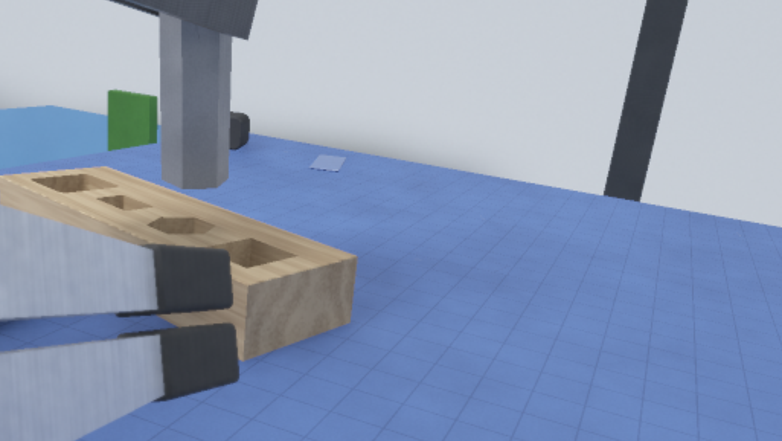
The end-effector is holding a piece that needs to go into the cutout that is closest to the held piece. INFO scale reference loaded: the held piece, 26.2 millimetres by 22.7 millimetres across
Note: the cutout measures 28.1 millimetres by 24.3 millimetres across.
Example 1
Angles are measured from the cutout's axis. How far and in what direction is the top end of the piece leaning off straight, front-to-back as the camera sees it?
6° toward the camera
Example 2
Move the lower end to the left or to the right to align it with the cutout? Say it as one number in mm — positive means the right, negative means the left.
-4.7
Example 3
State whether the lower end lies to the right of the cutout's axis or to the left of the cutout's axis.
right
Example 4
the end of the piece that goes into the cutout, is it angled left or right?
right
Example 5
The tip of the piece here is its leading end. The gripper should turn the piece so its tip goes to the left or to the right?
So the tip goes to the left.
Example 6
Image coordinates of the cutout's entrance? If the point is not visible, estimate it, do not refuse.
(181, 225)
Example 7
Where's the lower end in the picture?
(195, 179)
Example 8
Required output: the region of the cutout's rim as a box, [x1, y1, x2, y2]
[147, 217, 214, 234]
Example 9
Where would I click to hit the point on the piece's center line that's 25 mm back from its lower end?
(195, 116)
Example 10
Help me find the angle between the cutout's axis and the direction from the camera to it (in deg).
74 degrees
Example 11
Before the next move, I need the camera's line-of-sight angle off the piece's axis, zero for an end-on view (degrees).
71 degrees
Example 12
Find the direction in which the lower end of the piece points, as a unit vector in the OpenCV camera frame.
[-0.09, 0.90, 0.43]
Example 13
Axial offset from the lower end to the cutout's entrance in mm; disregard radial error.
19.8 mm
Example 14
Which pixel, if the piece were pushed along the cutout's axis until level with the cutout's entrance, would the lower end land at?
(193, 227)
